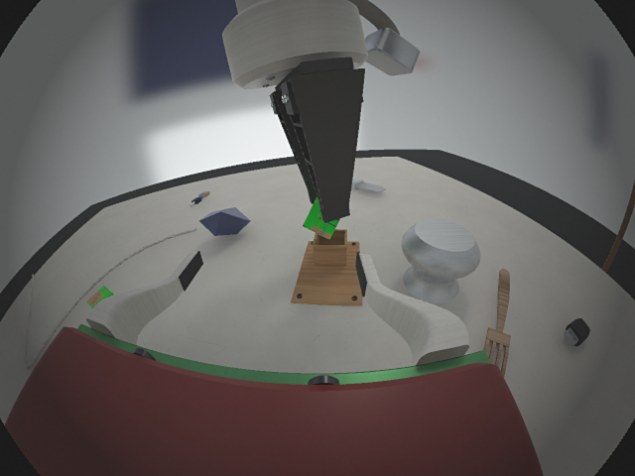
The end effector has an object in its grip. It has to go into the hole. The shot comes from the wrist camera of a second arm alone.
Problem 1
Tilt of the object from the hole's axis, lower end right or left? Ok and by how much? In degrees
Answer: left, 29 degrees
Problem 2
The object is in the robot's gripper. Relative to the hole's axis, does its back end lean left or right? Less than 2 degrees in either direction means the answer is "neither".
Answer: right
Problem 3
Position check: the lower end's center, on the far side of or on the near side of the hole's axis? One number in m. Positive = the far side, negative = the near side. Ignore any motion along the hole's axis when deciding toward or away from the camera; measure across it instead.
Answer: -0.0110
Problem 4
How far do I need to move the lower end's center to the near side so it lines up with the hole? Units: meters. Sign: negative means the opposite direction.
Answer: -0.0110
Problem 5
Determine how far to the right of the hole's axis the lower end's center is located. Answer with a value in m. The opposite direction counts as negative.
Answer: -0.0101
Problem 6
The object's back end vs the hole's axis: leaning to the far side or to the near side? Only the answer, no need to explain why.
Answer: far side
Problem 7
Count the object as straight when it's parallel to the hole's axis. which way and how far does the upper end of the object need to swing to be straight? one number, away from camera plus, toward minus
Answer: -18°
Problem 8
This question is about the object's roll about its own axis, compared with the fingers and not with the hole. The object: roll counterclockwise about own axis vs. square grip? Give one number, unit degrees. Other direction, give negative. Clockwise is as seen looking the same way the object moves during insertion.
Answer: -29
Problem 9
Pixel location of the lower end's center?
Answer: (317, 230)
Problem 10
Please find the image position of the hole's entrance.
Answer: (330, 237)
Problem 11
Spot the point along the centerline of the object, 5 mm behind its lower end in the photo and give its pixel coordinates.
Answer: (320, 224)
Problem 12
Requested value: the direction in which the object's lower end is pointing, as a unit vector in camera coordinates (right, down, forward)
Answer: [-0.44, 0.87, 0.22]
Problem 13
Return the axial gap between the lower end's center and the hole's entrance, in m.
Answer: 0.0128 m
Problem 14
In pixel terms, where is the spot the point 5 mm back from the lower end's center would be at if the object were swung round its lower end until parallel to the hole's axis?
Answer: (317, 224)
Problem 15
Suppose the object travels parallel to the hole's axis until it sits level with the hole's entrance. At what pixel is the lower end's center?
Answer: (318, 244)
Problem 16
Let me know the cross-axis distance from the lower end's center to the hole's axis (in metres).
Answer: 0.0149 m
